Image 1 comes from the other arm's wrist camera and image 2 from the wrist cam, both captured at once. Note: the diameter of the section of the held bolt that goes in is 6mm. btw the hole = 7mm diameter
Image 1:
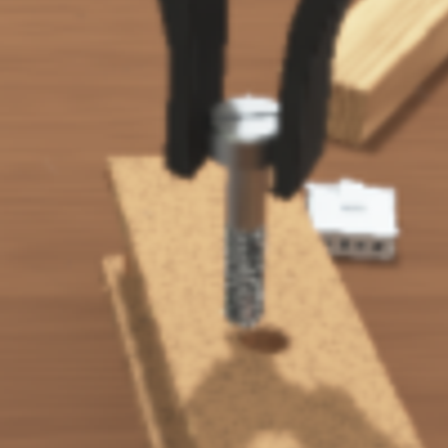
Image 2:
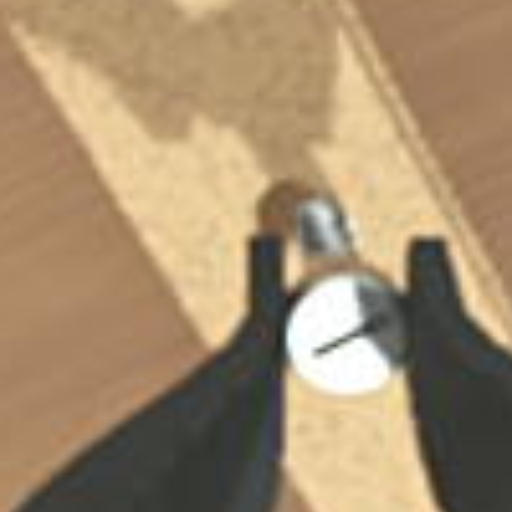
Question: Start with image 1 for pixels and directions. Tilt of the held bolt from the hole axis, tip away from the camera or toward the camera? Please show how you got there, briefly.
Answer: If it were straight, the held bolt would be seen about 60° from end-on
It's seen about 54° from end-on
Its tail end leans 60 - 54 = 6° toward the camera, so its tip points away from the camera
Answer: away
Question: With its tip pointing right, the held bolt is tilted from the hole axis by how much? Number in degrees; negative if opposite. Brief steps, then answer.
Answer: Tip at (243, 316)
30 mm back along its center line: (247, 134)
If it were straight, that would be at (262, 123)
The difference has a component of 13.4 px left
At about 7.47 px/mm, that's 13.4 / 7.47 = 1.8 mm
Its tail end leans asin(1.8 / 30) = 3° that way, so its tip points right
Answer: 3
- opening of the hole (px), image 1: (266, 338)
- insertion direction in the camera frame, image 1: [-0.05, 0.84, 0.54]
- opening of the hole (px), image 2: (286, 214)
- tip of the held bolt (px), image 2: (321, 225)
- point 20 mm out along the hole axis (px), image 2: (290, 297)
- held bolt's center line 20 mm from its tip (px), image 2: (337, 288)
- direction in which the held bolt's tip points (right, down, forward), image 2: [-0.04, -0.32, 0.95]
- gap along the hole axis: 2.8 mm
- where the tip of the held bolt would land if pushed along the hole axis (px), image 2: (320, 214)
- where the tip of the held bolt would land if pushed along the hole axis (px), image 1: (241, 332)
